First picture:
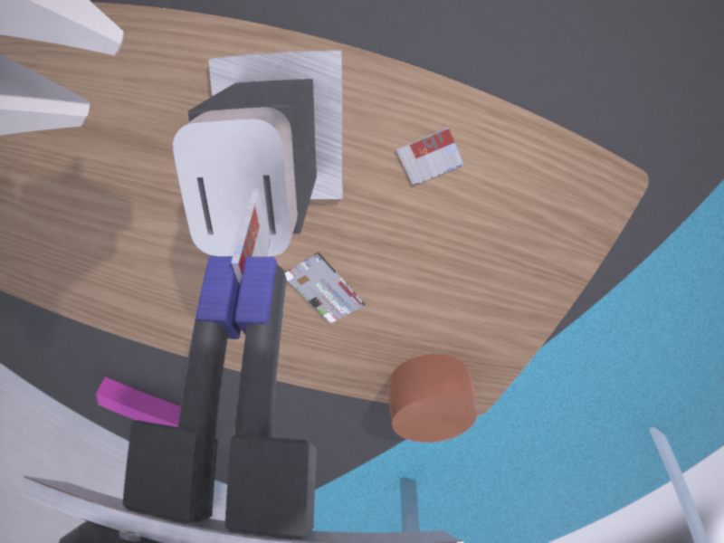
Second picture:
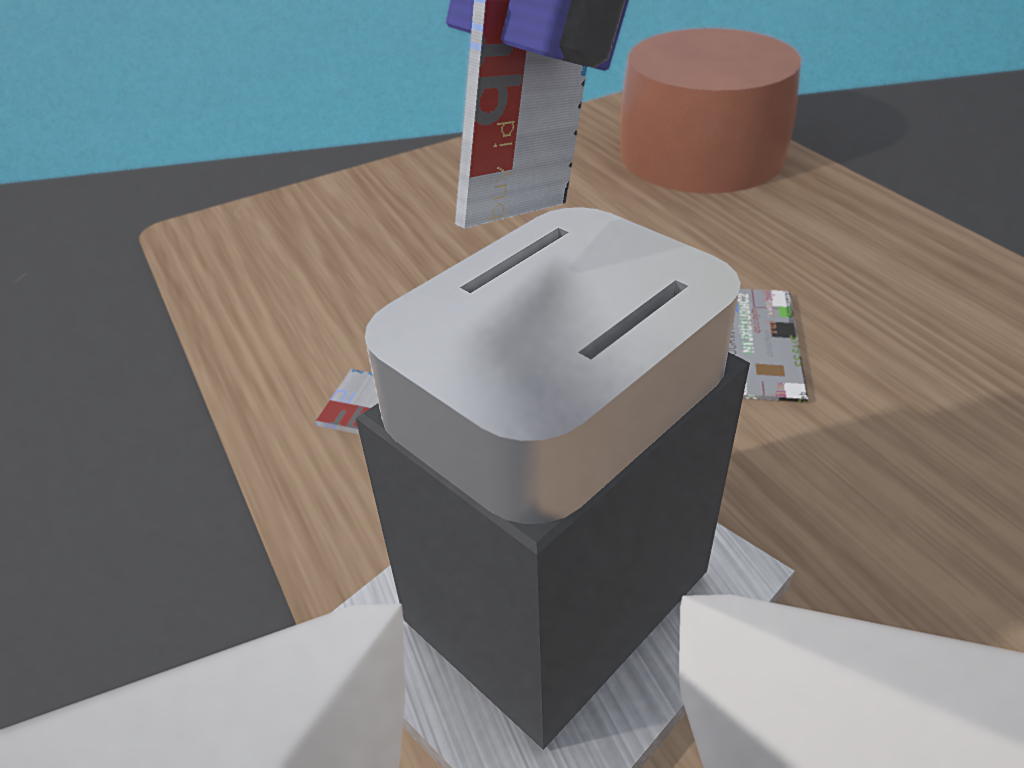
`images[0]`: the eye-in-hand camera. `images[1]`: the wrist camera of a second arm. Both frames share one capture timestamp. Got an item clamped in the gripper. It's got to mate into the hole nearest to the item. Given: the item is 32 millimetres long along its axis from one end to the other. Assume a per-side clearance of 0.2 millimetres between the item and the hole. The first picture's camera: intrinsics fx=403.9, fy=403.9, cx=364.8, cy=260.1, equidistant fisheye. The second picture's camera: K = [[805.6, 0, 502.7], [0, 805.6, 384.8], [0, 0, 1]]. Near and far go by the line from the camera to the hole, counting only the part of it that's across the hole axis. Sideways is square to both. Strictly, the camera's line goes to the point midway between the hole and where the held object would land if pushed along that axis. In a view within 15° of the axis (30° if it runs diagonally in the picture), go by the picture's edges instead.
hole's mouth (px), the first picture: [269, 206]
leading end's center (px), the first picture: [262, 216]
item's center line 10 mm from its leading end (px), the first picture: [256, 236]
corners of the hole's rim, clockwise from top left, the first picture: [262, 175], [269, 174], [276, 234], [269, 234]
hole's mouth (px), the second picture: [516, 258]
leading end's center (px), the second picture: [513, 213]
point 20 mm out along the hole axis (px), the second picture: [511, 149]
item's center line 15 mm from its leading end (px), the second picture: [525, 119]
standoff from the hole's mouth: 9 mm
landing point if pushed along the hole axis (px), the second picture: [515, 261]
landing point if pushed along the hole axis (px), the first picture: [267, 204]
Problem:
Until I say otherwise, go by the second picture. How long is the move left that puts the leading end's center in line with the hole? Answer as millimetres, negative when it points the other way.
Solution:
0
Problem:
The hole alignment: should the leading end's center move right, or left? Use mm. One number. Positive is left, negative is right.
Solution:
0
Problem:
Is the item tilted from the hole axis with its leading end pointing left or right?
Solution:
left
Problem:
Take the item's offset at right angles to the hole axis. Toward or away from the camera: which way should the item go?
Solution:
Away from the camera
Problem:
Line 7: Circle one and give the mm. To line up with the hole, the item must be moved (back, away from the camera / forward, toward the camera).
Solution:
Back, away from the camera, 1 mm
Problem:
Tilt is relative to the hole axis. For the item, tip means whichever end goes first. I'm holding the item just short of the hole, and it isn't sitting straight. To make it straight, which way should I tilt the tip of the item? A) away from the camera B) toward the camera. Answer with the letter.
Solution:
A
